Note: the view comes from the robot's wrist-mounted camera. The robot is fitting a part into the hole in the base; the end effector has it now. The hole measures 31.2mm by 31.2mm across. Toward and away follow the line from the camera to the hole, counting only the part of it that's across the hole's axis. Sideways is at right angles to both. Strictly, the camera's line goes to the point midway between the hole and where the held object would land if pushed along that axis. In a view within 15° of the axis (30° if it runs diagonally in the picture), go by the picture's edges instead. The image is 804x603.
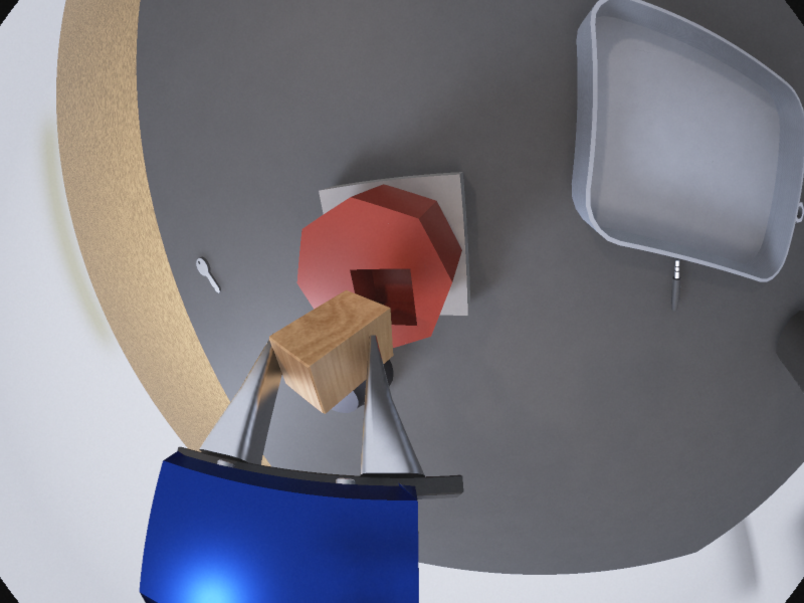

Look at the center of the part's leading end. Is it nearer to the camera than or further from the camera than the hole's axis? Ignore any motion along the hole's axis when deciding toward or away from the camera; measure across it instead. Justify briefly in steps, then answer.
Tip at (370, 322), hole at (383, 298)
Gap along the axis ≈ 19.5 mm
Pushed straight in, it lands at (384, 301)
Its miss has a component of 2.4 px further from the camera
Scale that way ≈ 1.65 px/mm
Offset = 2.4 / 1.65 = 1.5 mm
So: Further

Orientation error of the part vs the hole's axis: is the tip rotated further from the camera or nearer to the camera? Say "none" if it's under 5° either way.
Nearer

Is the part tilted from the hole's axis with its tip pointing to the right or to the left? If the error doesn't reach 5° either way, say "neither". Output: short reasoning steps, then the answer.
Tip at (370, 322)
30 mm back along its center line: (320, 358)
If it were straight, that would be at (341, 364)
The difference has a component of 21.7 px to the left
At about 2.6 px/mm, that's 21.7 / 2.6 = 8.3 mm
Its tail end leans asin(8.3 / 30) = 16° that way, so its tip points to the right
So: Right

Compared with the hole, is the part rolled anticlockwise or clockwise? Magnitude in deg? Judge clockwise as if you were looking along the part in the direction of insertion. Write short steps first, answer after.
Across its tip, its midline runs from (351, 313) to (391, 331)
Matched to the hole, that would run from (352, 316) to (391, 328)
So it's rolled about 7° clockwise
So: Clockwise, 7°
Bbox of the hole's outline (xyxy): [349, 268, 417, 325]
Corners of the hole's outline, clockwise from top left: (349, 269), (410, 268), (417, 325), (361, 323)
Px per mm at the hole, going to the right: 2.0
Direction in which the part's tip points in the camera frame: [0.60, -0.44, 0.67]
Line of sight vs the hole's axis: 35°
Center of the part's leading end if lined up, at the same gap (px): (369, 318)
